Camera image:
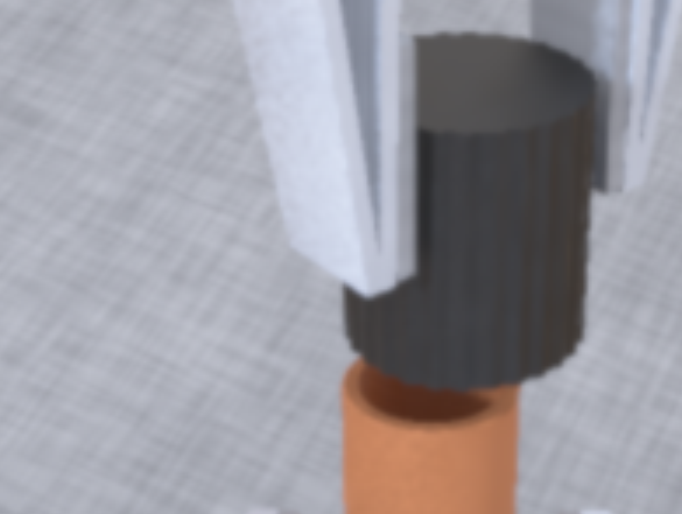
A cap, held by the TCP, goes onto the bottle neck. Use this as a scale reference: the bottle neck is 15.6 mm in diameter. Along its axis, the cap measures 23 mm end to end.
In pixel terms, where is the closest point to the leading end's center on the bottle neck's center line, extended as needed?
(431, 330)
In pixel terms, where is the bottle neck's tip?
(431, 381)
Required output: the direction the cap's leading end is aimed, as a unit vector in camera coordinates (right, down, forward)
[-0.02, 0.89, 0.45]
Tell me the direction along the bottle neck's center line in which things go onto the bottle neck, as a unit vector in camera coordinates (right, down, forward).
[-0.02, 0.90, 0.45]
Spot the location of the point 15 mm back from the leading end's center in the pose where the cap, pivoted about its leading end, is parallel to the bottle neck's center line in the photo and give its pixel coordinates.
(467, 167)
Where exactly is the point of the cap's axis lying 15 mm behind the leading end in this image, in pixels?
(466, 167)
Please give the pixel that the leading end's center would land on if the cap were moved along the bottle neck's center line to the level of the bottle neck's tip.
(463, 374)
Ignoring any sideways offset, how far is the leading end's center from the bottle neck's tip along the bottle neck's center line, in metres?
0.0051 m
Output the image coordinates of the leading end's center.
(464, 324)
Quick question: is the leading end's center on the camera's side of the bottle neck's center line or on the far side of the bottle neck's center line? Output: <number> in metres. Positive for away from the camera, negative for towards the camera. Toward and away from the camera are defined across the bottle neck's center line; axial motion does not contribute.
0.0012
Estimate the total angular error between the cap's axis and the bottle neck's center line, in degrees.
0
